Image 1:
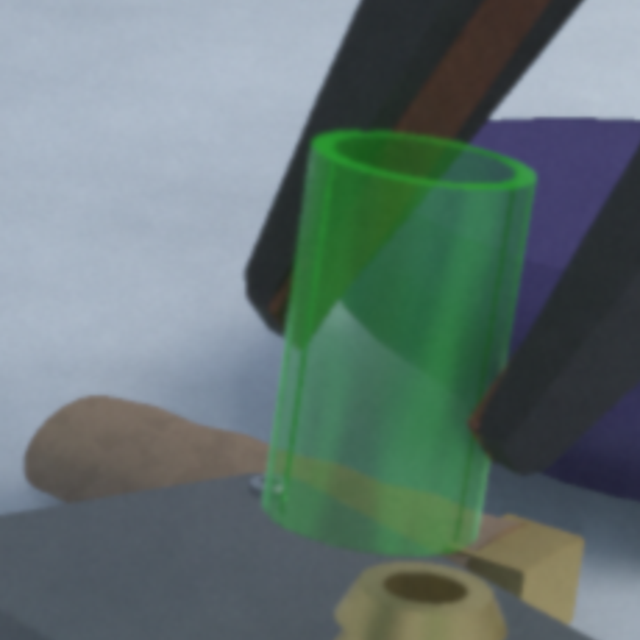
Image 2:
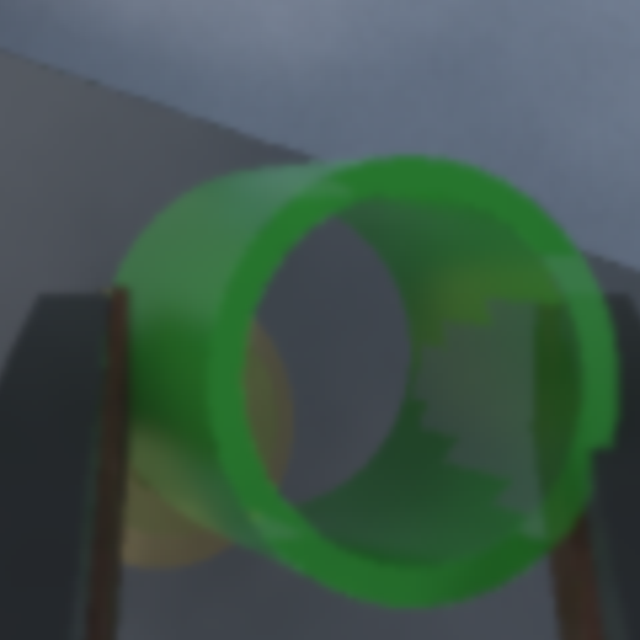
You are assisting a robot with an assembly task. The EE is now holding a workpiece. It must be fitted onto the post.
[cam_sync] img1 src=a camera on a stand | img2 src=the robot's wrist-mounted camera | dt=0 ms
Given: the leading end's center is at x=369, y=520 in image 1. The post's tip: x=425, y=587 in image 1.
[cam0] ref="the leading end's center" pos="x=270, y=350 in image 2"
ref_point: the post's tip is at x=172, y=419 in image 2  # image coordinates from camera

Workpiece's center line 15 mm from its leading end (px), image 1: x=396, y=343
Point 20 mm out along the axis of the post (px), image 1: x=453, y=356
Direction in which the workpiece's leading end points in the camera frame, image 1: [-0.15, 0.92, 0.35]
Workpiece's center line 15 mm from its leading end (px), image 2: x=335, y=361
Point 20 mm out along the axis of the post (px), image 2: x=249, y=416
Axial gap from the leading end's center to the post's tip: 5.5 mm
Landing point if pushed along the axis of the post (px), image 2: x=248, y=353
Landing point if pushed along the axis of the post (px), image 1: x=362, y=583

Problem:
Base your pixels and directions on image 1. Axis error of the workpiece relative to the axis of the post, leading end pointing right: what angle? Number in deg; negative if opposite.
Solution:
-2.1

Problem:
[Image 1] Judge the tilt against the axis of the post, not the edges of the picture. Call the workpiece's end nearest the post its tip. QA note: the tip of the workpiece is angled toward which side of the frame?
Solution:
Left

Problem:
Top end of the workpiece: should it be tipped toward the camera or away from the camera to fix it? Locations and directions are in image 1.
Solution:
toward

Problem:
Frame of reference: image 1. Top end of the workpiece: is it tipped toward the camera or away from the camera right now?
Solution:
away

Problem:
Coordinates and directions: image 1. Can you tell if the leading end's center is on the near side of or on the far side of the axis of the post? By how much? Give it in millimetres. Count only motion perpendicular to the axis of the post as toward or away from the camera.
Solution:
Near side, 0.7 mm

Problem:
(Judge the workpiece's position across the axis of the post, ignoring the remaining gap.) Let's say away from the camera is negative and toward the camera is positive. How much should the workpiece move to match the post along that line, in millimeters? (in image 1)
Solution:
-0.7 mm

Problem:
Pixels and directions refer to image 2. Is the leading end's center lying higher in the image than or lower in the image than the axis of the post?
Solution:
Higher
